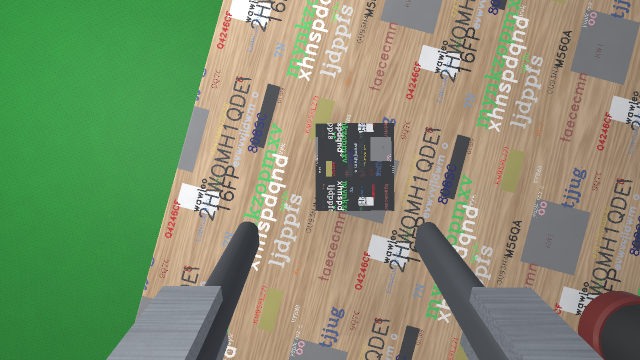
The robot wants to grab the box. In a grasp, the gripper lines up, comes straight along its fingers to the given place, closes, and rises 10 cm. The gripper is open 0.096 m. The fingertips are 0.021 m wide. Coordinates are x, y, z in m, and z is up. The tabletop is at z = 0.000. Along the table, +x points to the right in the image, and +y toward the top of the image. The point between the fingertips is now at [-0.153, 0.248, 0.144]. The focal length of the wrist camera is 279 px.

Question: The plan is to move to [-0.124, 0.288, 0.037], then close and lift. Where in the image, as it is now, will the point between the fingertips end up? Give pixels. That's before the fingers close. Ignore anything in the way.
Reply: [360, 176]

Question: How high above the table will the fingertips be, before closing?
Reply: 0.037 m

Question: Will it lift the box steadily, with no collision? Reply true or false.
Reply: true
